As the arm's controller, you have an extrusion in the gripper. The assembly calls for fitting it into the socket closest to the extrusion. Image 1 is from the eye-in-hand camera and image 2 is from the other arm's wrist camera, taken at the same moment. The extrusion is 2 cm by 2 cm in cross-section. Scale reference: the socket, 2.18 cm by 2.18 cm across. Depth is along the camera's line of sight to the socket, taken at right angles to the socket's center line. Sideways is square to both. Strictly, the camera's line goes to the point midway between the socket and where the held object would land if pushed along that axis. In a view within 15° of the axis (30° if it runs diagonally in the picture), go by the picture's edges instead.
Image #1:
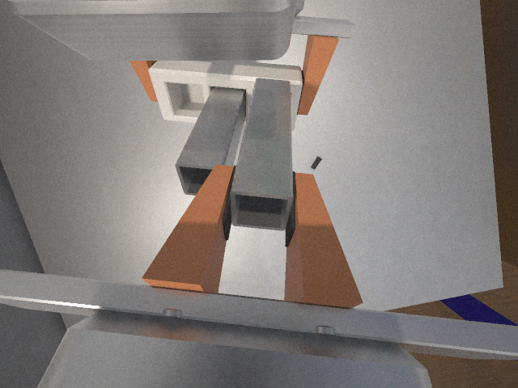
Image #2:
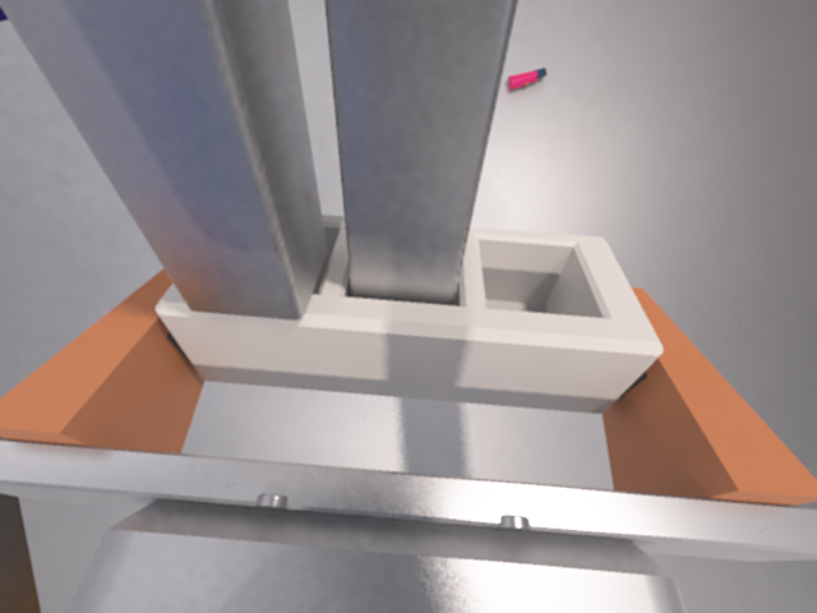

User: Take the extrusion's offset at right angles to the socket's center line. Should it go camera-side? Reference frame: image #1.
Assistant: No.
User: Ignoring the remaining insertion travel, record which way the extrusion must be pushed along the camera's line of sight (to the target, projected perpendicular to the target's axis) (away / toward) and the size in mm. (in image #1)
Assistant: Away, 9 mm
